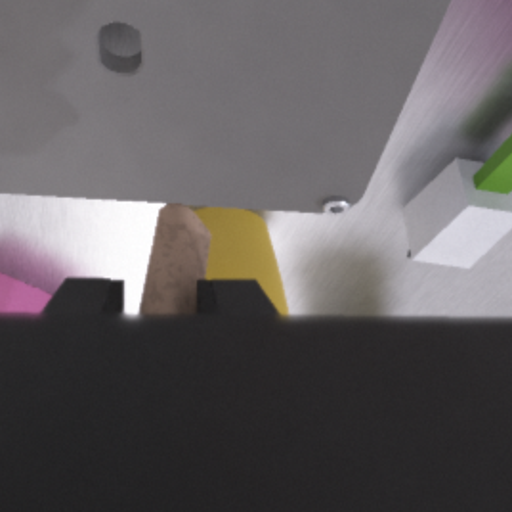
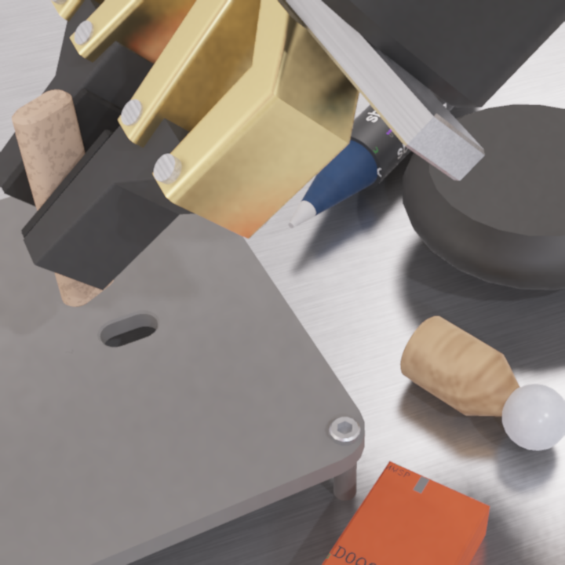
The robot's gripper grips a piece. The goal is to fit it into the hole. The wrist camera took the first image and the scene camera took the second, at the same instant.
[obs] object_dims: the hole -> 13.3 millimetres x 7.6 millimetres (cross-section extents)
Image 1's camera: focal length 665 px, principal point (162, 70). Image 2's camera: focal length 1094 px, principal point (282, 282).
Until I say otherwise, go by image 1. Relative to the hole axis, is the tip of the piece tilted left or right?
Right

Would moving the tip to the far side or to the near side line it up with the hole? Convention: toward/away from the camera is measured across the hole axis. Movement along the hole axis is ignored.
Near side

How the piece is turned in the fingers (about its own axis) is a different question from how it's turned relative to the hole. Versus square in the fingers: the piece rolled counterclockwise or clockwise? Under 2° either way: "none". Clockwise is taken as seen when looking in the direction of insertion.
Counterclockwise

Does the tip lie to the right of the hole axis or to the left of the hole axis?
Right

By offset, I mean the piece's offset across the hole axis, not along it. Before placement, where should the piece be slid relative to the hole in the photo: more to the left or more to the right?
It should be slid more to the left.

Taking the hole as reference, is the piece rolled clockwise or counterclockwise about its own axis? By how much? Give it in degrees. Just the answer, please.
27° counterclockwise

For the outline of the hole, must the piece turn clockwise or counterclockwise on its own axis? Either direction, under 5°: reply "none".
Clockwise
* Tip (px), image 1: (185, 219)
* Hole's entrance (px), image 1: (119, 50)
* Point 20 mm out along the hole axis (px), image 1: (106, 142)
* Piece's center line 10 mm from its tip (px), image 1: (175, 278)
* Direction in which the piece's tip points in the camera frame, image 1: [0.17, -0.74, 0.65]
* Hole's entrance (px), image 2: (128, 328)
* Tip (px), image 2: (89, 291)
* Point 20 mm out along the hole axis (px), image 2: (115, 264)
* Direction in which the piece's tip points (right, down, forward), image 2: [0.09, 0.77, 0.63]
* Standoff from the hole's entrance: 28.0 mm
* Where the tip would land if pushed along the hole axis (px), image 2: (111, 383)
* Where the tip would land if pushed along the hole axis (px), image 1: (192, 86)

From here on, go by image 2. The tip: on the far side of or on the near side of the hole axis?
Near side

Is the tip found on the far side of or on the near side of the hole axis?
Near side
